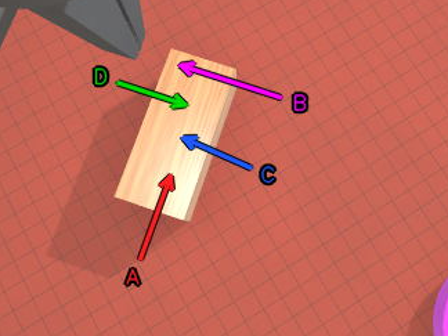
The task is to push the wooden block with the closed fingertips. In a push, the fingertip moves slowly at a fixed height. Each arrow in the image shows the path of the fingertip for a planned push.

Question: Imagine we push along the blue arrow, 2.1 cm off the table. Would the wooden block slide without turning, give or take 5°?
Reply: Yes.
